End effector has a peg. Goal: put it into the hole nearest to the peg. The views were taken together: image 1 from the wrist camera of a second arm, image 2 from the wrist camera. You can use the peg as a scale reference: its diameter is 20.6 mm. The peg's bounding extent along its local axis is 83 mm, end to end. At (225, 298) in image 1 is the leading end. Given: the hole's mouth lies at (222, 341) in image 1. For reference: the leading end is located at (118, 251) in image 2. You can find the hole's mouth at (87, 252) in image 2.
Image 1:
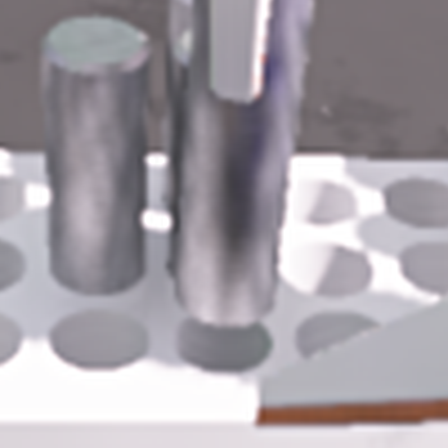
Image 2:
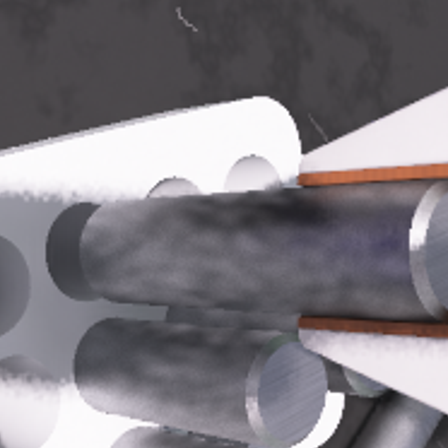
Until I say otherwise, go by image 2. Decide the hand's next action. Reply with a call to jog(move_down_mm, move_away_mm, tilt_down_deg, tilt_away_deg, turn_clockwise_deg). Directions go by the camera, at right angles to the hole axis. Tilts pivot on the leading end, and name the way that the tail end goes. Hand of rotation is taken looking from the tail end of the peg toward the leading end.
jog(0.1, 0.0, 0, 1, 0)
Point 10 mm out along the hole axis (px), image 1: (225, 302)
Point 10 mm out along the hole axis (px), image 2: (115, 252)
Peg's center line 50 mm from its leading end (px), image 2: (295, 251)
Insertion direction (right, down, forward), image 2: [-0.75, -0.01, 0.66]
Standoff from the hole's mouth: 1.11 cm
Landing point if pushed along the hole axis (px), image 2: (87, 251)
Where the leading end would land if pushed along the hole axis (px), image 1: (222, 341)
